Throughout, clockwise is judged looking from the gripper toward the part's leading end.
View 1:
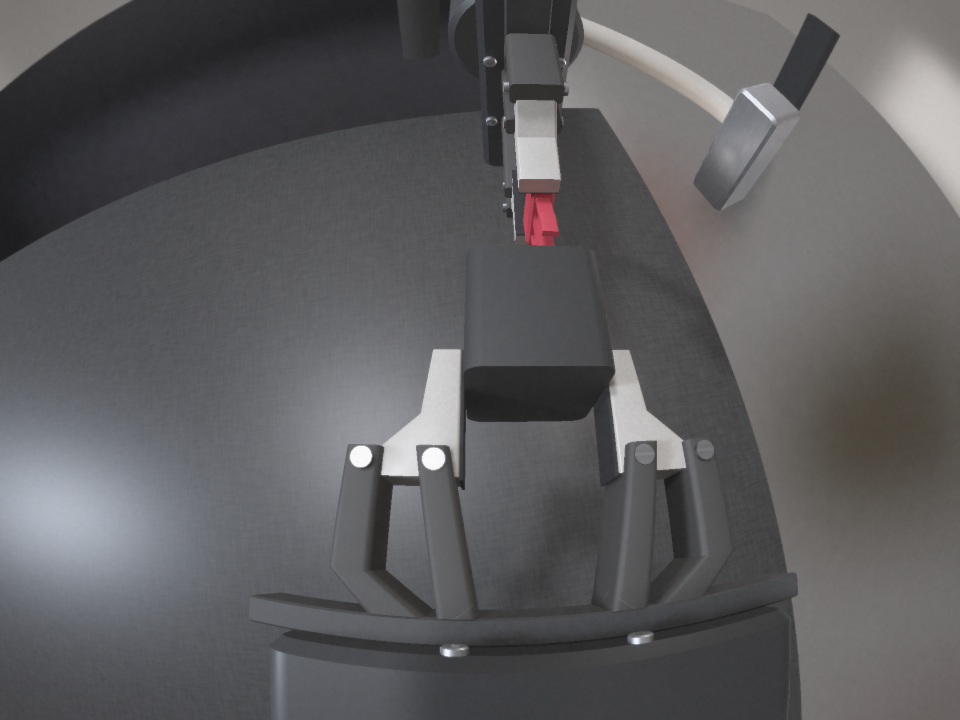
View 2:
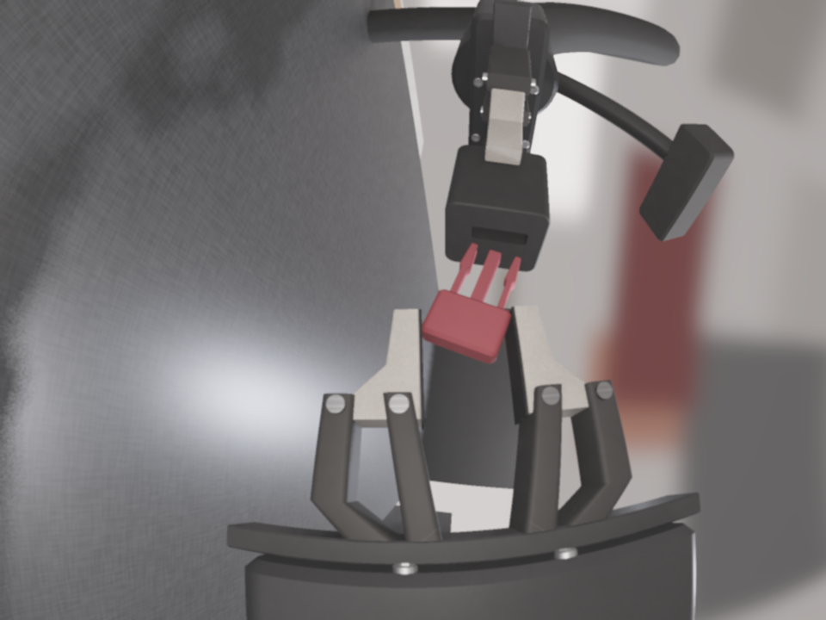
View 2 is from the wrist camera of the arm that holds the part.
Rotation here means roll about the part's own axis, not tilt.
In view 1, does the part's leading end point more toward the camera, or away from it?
Toward
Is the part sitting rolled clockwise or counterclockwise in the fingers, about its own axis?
Counterclockwise
